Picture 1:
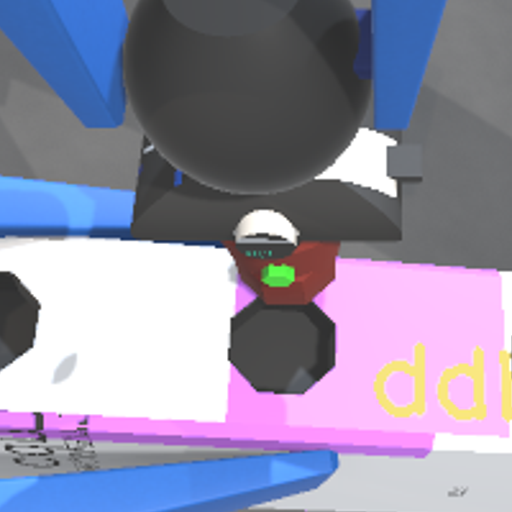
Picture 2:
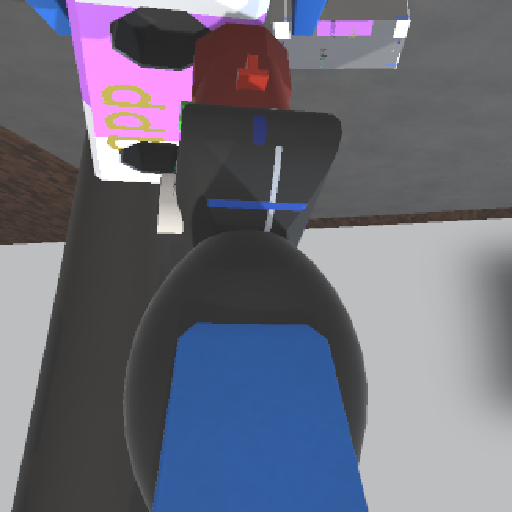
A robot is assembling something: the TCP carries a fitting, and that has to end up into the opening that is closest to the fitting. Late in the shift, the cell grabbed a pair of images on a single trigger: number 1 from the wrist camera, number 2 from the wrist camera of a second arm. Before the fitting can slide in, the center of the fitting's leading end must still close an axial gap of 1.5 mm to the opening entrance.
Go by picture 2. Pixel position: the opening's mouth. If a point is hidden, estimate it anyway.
(162, 41)

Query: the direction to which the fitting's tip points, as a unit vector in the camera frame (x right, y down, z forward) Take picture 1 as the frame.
[0.00, 0.45, 0.89]

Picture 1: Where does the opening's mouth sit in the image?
(283, 342)

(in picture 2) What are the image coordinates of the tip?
(239, 55)

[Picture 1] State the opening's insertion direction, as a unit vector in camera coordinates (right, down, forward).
[-0.18, 0.44, 0.88]

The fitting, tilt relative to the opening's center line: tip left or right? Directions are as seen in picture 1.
right

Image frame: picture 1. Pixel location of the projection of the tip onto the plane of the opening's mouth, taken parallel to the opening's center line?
(288, 267)

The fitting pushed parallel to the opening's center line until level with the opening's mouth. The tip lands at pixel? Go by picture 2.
(239, 49)

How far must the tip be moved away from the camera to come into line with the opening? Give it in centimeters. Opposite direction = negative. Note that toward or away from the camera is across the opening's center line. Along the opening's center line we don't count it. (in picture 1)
-1.3

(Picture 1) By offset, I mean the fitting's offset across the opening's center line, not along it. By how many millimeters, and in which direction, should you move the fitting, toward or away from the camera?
13 mm toward the camera

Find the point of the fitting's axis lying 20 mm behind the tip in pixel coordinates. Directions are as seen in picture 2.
(241, 150)

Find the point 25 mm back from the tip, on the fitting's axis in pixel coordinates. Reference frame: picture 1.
(274, 189)

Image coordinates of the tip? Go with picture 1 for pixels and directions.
(289, 263)

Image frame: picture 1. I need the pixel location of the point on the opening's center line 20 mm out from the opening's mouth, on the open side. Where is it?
(295, 294)
